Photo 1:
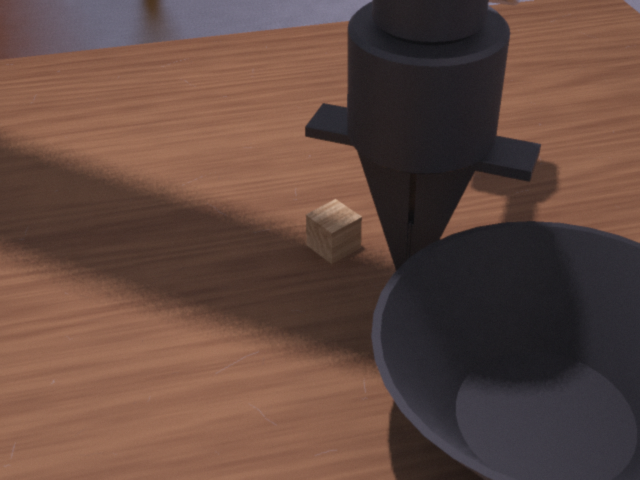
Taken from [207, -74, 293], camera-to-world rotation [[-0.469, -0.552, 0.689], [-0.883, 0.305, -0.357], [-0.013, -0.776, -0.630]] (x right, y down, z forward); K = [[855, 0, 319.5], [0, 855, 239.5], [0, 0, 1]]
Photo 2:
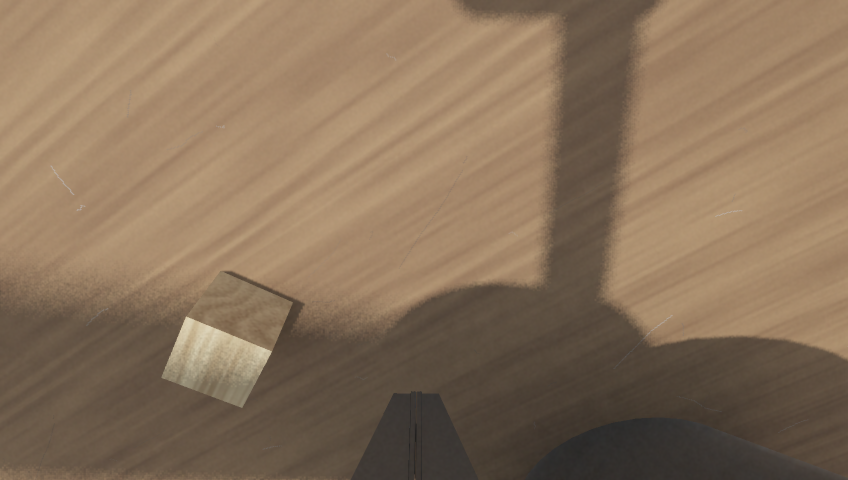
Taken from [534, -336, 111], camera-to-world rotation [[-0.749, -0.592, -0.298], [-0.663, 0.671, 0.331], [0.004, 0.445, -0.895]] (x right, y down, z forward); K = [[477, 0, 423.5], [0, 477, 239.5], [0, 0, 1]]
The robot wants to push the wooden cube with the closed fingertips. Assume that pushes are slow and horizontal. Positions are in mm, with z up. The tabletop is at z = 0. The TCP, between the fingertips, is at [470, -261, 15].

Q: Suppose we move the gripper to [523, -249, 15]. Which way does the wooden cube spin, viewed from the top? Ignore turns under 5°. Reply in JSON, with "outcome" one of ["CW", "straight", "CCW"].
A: {"outcome": "CCW"}

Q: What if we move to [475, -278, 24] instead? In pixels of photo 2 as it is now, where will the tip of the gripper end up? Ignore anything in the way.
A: [445, 389]

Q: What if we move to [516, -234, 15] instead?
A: [215, 380]
